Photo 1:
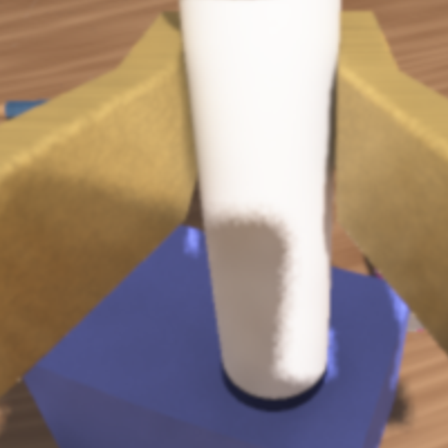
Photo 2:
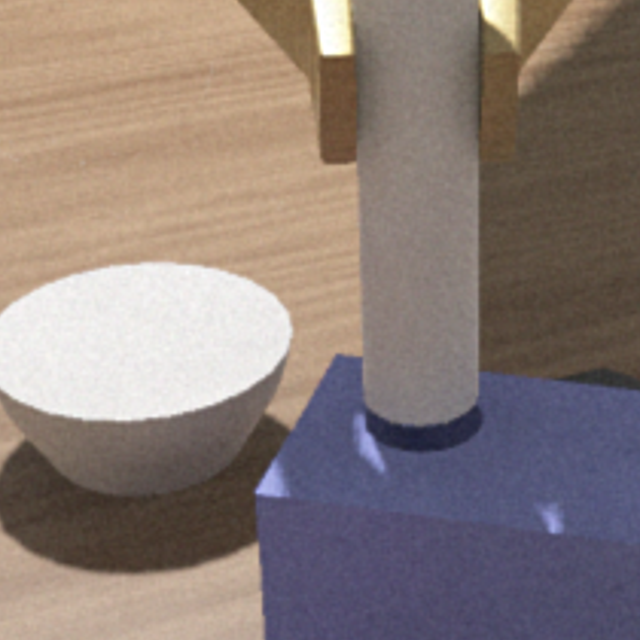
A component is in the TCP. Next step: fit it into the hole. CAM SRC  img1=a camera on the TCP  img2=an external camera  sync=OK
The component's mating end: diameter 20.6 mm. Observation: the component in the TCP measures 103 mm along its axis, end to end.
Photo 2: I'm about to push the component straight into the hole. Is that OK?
Yes. It's lined up and straight, so push it straight in.
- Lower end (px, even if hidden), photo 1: (274, 356)
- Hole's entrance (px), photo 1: (273, 366)
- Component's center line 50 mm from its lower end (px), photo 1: (266, 181)
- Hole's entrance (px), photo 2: (423, 419)
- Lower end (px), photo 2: (421, 397)
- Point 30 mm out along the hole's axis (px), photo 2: (421, 275)
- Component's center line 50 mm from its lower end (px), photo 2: (417, 149)
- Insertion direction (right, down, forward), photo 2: [-0.04, 0.88, 0.48]
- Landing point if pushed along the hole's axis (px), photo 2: (421, 418)
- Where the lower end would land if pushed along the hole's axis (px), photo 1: (275, 367)
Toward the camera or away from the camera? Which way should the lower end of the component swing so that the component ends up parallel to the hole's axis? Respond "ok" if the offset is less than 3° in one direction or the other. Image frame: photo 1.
ok
